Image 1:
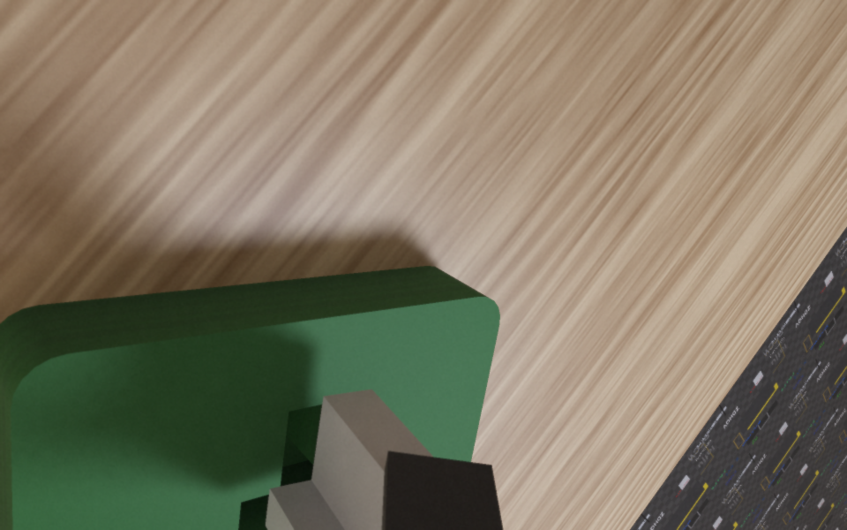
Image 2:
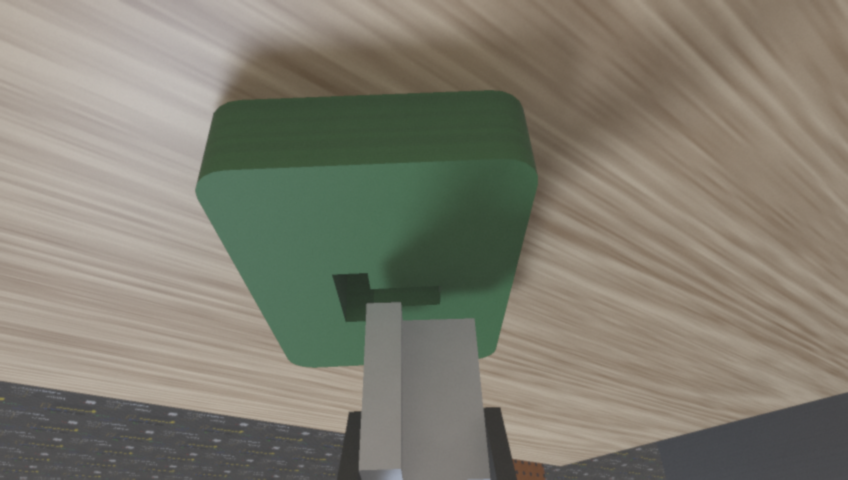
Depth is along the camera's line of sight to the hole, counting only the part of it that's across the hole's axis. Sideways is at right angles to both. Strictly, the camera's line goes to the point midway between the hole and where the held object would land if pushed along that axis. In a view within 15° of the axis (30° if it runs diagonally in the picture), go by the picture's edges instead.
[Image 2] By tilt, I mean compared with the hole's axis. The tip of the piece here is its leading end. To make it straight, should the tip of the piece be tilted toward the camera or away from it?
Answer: The tip should be tilted 5.8° toward the camera.

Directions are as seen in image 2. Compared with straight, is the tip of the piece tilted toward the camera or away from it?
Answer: The tip is tilted 5.8° away from the camera.

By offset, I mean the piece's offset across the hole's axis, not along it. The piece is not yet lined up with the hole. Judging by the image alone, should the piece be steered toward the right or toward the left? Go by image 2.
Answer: Toward the left

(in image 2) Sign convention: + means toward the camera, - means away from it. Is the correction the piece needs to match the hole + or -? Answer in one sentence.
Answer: The correction is +.

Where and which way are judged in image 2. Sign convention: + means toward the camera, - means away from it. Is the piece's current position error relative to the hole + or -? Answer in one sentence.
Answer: The error is -.

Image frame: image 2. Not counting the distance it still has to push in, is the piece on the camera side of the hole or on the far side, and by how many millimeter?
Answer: On the far side, 1 mm.
